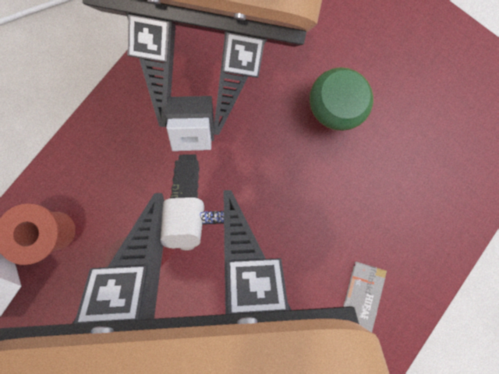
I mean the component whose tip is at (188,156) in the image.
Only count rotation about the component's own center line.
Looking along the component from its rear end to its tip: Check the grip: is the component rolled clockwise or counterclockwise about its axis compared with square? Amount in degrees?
0°

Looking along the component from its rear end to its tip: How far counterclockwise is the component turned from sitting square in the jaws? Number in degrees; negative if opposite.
0
